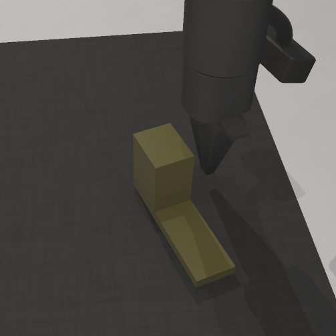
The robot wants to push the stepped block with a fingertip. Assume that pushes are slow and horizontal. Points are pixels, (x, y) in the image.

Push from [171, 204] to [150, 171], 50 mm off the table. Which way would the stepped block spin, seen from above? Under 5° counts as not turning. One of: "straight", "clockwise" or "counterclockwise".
clockwise
